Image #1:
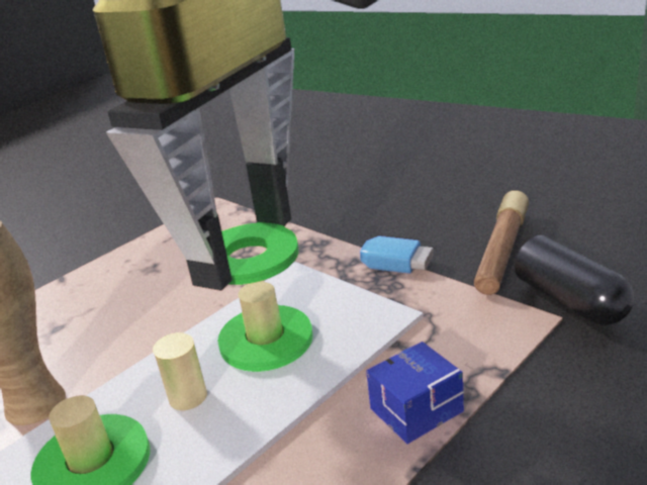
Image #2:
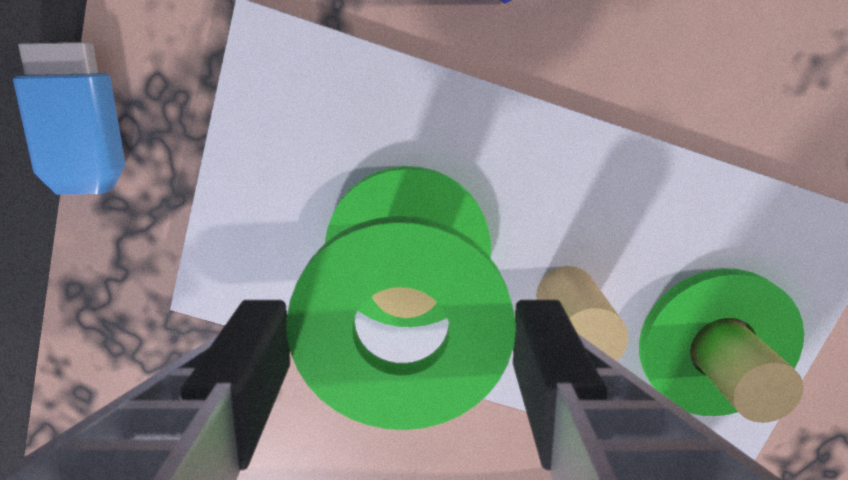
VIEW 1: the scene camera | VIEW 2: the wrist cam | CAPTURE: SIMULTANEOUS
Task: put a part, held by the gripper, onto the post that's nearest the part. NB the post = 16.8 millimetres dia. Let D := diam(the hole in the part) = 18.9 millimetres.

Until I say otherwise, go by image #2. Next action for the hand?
It's lined up and straight, so guide it straight on.
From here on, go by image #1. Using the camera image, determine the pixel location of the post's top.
[256, 291]
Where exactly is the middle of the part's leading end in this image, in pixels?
[249, 257]
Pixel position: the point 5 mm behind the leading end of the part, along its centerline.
[247, 247]
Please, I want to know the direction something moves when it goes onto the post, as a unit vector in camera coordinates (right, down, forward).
[0.12, 0.86, 0.49]
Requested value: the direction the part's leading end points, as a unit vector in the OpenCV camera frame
[0.12, 0.86, 0.49]
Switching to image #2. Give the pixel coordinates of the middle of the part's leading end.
[401, 321]
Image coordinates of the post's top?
[405, 284]
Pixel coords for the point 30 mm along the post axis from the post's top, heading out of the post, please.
[401, 346]
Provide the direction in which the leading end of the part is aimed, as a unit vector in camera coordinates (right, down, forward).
[0.00, -0.31, 0.95]
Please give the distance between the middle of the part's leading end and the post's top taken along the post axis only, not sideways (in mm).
17.9
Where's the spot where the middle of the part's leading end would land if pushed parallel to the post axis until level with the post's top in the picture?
[404, 287]
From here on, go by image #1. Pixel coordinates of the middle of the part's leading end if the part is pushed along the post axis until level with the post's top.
[255, 291]
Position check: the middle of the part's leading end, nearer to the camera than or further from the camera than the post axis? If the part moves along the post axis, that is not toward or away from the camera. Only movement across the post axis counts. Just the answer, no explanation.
further
